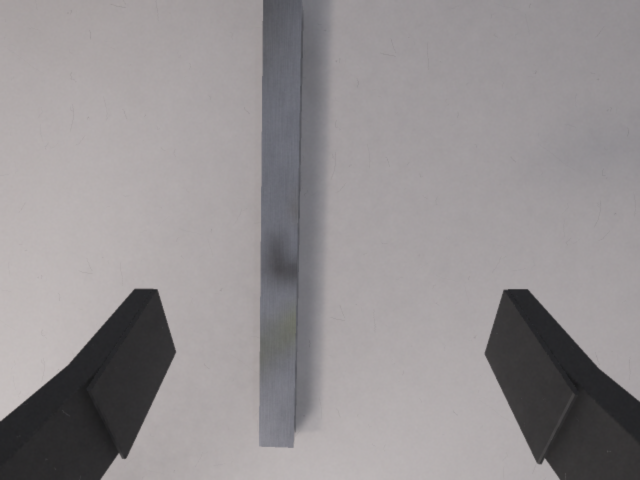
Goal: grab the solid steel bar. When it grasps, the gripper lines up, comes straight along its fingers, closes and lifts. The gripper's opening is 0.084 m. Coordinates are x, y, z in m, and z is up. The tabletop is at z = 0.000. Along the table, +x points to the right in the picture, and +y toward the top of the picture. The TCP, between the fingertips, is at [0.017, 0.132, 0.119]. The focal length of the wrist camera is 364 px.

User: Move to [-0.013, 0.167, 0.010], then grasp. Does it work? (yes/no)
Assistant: yes

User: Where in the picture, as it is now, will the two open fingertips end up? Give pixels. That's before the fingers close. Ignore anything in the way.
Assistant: [198, 197] and [351, 196]

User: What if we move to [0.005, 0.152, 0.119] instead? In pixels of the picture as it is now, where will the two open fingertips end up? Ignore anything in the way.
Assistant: [119, 246] and [448, 246]

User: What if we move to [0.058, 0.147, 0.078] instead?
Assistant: [326, 247] and [559, 247]

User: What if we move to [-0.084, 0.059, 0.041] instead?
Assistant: [41, 414] and [208, 416]

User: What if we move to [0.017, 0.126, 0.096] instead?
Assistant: [199, 316] and [460, 317]

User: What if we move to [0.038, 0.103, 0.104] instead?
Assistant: [260, 400] and [537, 402]

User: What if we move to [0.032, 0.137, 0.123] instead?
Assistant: [218, 309] and [564, 310]
